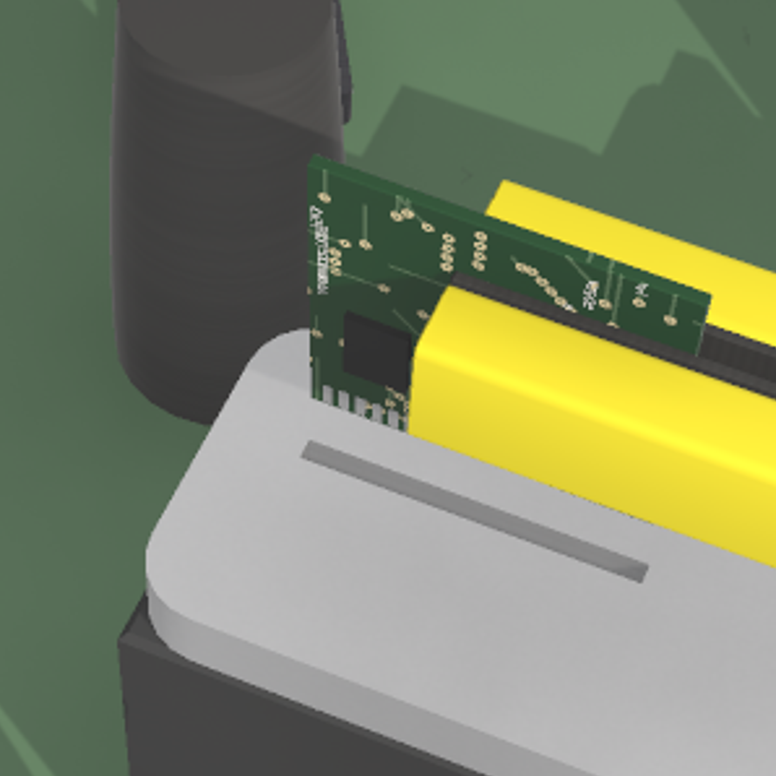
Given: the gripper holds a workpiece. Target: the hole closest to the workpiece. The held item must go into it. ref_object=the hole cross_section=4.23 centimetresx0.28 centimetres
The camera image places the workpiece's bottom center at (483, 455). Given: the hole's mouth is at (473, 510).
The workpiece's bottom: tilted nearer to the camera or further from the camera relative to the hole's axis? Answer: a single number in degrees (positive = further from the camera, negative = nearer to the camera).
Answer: 5

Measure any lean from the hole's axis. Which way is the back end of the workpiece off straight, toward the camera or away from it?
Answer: Toward the camera, by 5°.
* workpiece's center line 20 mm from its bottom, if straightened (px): (498, 345)
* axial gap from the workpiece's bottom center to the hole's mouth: 10.8 mm
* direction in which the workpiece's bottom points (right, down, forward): [-0.02, 0.45, 0.90]
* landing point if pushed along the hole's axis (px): (475, 509)
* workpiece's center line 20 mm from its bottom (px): (493, 359)
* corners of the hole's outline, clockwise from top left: (309, 439), (649, 564), (641, 583), (299, 457)
